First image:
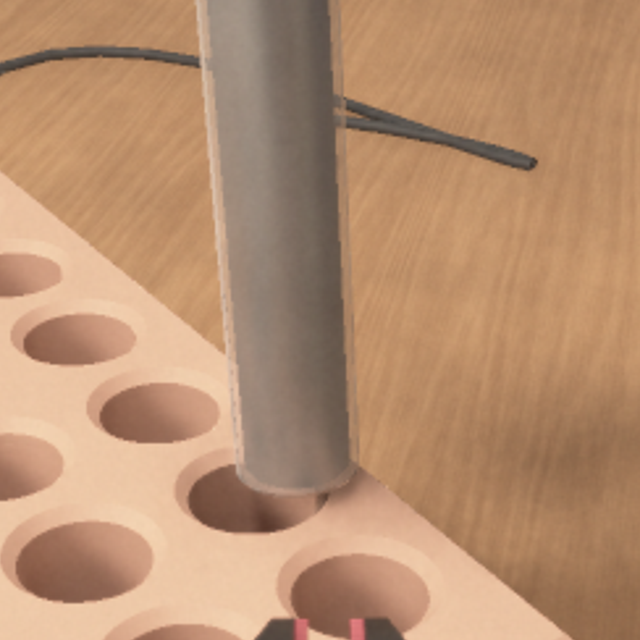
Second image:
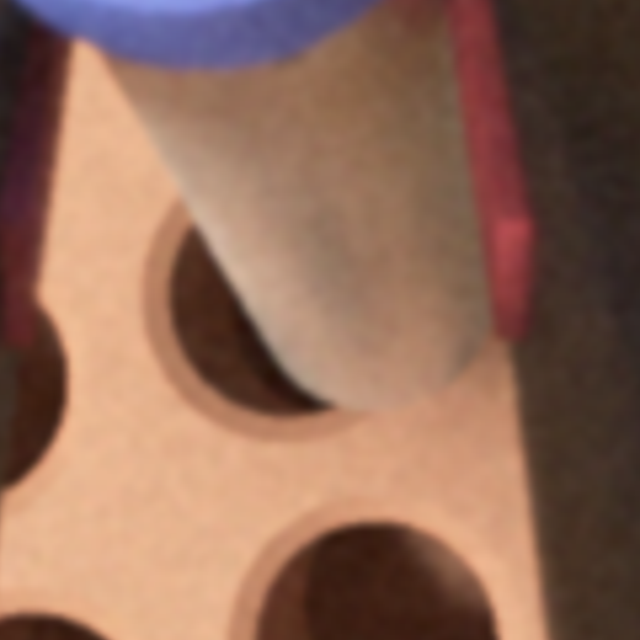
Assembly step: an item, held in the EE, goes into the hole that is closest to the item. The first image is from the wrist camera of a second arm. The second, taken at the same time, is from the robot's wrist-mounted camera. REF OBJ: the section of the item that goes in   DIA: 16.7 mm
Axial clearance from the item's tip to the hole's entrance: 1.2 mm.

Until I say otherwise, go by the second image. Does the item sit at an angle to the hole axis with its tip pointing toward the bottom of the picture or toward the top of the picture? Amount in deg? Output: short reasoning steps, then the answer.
Tip at [377, 293]
50 mm back along its center line: [322, 142]
If it were straight, that would be at [334, 267]
The difference has a component of 125.3 px toward the top of the picture
At about 18.02 px/mm, that's 125.3 / 18.02 = 7.0 mm
Its tail end leans asin(7.0 / 50) = 8° that way, so its tip points toward the bottom of the picture
Answer: down, 8°
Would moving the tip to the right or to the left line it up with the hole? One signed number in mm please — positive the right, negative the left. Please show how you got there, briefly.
Tip at [377, 293], hole at [286, 293]
Gap along the axis ≈ 1.2 mm
Pushed straight in, it lands at [377, 294]
Its miss has a component of 91.5 px to the right
Scale that way ≈ 14.0 px/mm
Offset = 91.5 / 14.0 = 6.5 mm
Answer: -6.5
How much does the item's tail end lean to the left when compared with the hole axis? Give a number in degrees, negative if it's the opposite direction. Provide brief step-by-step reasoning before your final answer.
Tip at [377, 293]
50 mm back along its center line: [322, 142]
If it were straight, that would be at [334, 267]
The difference has a component of 11.9 px to the left
At about 17.77 px/mm, that's 11.9 / 17.77 = 0.7 mm
Its tail end leans asin(0.7 / 50) = 1° that way, so its tip points to the right
Answer: 1
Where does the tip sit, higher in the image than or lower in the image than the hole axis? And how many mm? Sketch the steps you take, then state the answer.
Tip at [377, 293], hole at [286, 293]
Gap along the axis ≈ 1.2 mm
Pushed straight in, it lands at [377, 294]
Its miss has a component of 0.8 px toward the bottom of the picture
Scale that way ≈ 14.29 px/mm
Offset = 0.8 / 14.29 = 0.1 mm
Answer: lower, 0.1 mm
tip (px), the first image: [298, 471]
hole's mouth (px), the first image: [252, 487]
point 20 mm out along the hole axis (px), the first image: [249, 358]
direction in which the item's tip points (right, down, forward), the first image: [0.04, 0.87, 0.48]
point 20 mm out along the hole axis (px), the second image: [263, 284]
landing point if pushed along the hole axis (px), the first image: [298, 478]
